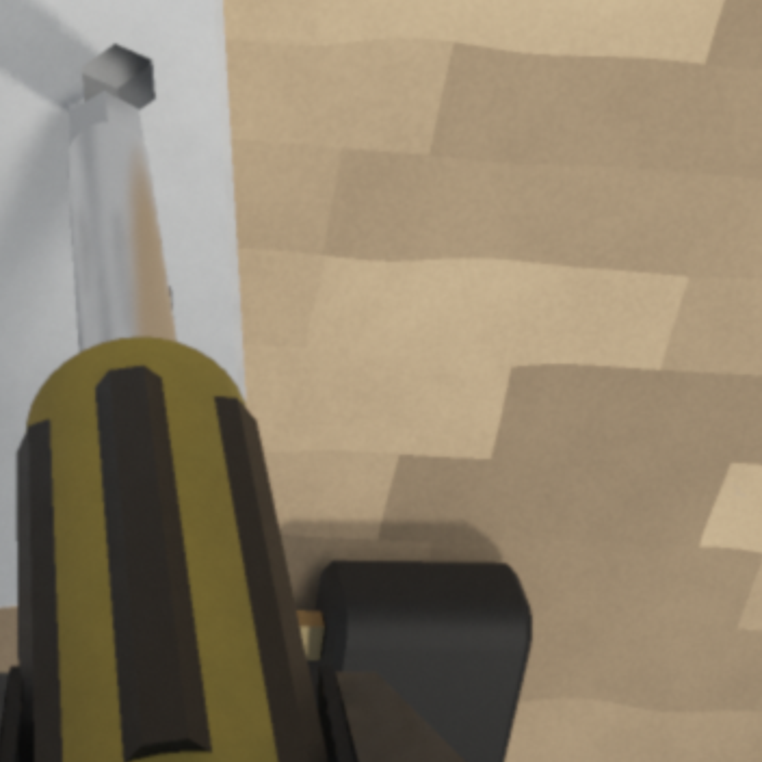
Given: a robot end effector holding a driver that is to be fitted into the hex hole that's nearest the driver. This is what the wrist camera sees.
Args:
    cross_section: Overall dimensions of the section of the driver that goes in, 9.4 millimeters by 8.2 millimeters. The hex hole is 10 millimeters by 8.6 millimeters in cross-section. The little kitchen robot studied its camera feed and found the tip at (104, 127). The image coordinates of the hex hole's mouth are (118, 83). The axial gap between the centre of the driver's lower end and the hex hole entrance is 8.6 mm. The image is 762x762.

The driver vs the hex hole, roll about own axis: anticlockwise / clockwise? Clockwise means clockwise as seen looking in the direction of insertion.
Clockwise
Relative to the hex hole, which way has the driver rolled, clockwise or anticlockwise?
Clockwise
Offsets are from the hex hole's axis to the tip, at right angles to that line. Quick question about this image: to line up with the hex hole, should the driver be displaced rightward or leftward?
It should be displaced rightward.
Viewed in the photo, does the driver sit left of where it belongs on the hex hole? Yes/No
Yes
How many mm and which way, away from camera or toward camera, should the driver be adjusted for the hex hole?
2 mm toward the camera.
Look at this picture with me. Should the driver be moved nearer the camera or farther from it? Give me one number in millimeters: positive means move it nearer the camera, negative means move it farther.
+2 mm
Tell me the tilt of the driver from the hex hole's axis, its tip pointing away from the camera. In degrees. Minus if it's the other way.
0
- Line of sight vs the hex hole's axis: 21°
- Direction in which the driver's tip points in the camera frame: [-0.05, -0.59, 0.80]
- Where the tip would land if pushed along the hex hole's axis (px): (100, 100)
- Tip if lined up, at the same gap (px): (122, 110)
